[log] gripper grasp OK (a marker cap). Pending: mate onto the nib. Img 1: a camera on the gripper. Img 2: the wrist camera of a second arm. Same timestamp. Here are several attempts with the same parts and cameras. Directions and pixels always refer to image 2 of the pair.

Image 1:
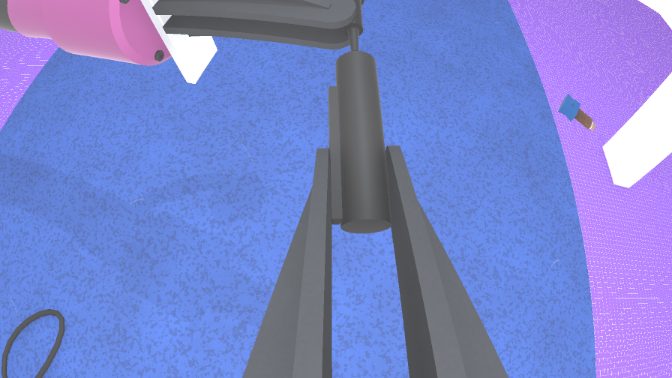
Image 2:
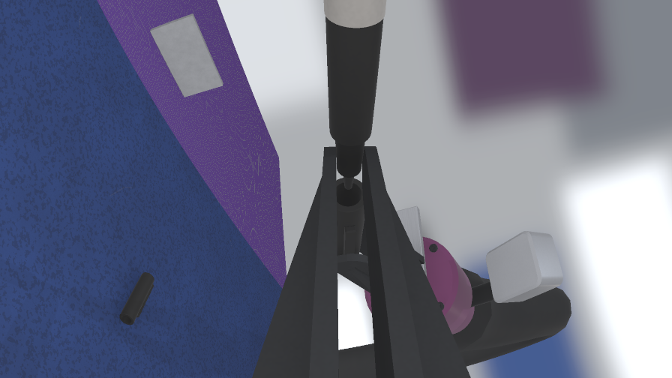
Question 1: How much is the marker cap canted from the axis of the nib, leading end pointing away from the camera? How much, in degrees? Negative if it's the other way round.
0
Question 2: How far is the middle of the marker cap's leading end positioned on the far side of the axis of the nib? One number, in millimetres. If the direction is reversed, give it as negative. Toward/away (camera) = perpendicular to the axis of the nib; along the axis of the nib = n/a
0.0
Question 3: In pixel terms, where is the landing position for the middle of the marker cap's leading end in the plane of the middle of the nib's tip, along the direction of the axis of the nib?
[348, 186]

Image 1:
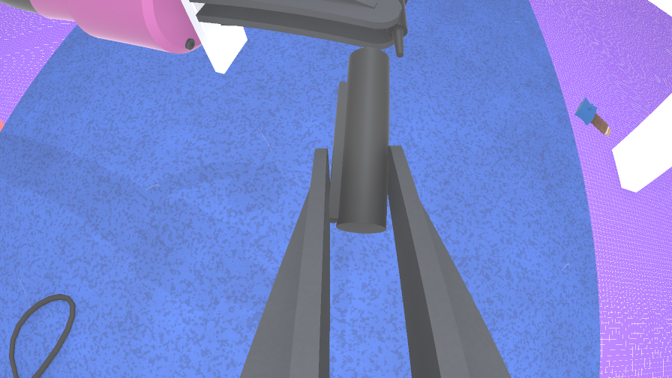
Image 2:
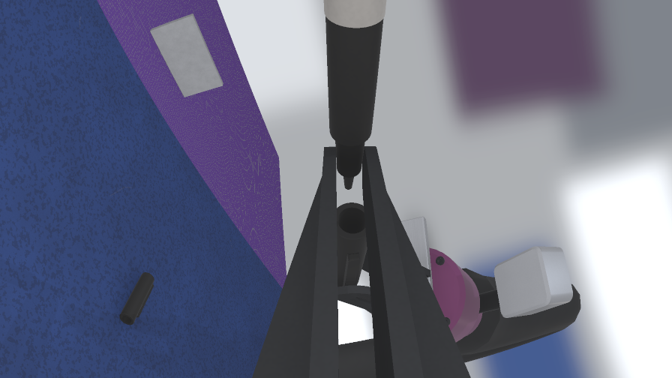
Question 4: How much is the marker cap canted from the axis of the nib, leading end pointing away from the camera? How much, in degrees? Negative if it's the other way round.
3
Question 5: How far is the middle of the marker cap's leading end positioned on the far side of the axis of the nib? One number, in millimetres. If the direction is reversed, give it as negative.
-9.5
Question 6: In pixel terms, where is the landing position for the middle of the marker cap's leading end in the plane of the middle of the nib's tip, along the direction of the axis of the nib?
[352, 215]

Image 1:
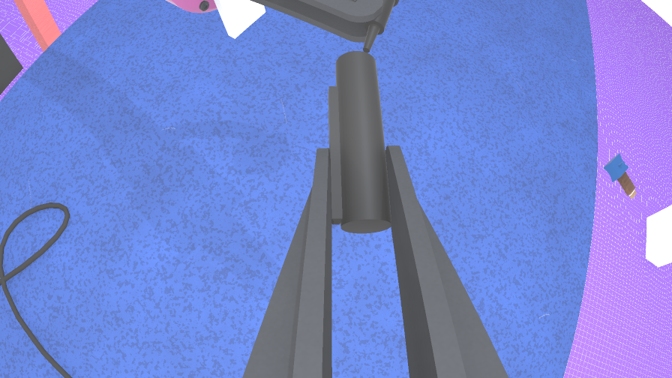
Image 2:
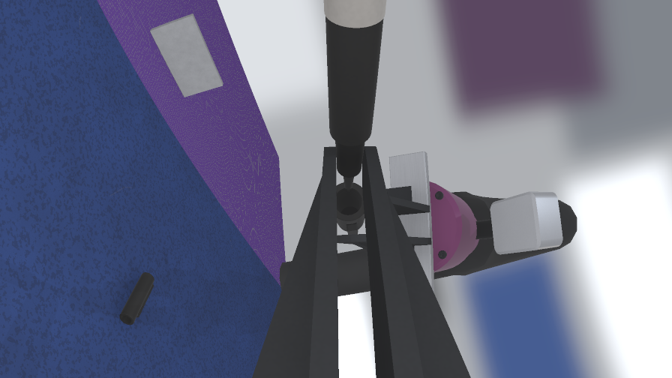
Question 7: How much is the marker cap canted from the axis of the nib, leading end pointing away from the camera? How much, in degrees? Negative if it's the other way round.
-19
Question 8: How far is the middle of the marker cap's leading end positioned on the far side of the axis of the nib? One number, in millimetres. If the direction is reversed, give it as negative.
-1.6
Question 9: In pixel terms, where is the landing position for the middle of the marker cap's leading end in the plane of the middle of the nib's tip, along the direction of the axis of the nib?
[348, 191]

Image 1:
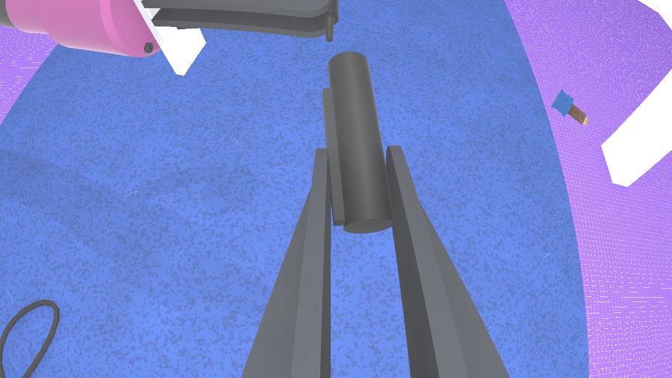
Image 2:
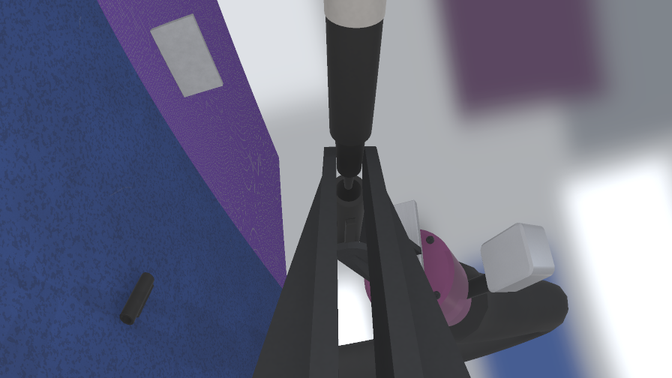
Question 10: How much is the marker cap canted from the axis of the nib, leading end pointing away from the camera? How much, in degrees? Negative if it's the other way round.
-3
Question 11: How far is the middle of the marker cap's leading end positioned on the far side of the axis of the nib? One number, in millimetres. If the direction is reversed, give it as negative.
5.4
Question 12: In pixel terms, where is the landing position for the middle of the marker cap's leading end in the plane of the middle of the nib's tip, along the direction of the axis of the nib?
[349, 170]
